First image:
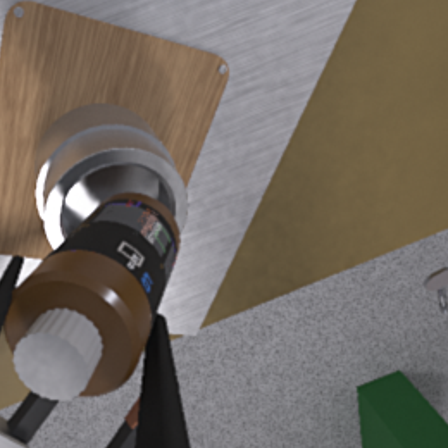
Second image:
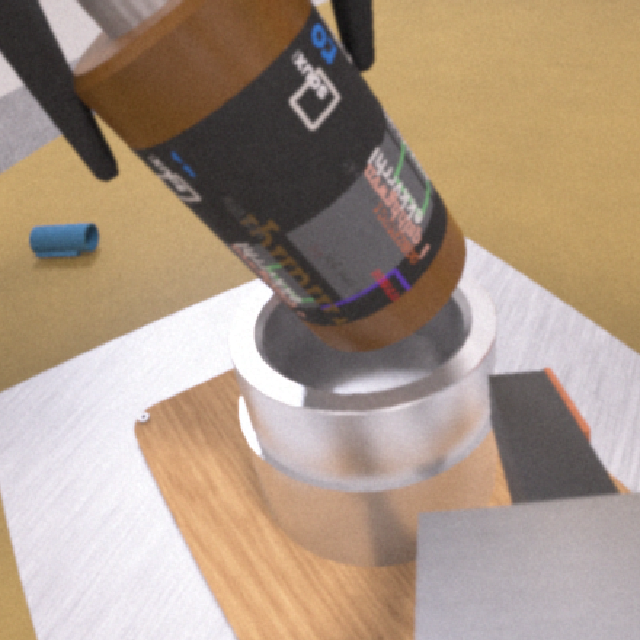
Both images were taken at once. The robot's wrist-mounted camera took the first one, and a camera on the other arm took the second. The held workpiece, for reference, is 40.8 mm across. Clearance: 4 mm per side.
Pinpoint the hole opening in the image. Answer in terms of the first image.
(118, 217)

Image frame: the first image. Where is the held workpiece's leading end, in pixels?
(134, 236)

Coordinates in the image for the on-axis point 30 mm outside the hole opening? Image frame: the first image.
(133, 255)

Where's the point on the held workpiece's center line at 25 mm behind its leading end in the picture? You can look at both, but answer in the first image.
(119, 259)

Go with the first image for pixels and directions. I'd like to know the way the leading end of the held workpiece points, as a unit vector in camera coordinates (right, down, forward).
[0.26, -0.35, 0.90]

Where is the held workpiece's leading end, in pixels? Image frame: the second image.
(388, 281)

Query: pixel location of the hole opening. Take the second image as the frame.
(361, 317)

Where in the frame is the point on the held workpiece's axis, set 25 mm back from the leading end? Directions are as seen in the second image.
(331, 209)

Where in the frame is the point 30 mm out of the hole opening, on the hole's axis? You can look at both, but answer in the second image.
(350, 204)

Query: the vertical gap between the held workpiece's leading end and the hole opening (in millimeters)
9.3

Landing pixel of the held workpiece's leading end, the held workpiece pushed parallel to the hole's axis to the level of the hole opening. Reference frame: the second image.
(391, 314)

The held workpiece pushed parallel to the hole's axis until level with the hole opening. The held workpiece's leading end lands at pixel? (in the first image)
(129, 225)

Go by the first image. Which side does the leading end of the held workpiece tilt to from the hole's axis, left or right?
right

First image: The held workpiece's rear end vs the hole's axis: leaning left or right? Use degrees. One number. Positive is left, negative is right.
20.4

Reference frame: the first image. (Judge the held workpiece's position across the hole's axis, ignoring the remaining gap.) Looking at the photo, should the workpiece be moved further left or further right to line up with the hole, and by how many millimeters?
Further left, 3.3 mm

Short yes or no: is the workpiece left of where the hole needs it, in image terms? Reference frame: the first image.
No

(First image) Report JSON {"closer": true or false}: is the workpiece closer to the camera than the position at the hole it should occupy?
{"closer": false}

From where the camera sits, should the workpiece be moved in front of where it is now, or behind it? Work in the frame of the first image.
in front

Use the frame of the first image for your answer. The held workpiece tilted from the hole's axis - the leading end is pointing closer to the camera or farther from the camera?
farther

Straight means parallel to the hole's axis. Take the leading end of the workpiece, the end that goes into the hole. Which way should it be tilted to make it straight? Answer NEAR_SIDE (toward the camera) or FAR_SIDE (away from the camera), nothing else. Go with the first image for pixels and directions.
NEAR_SIDE
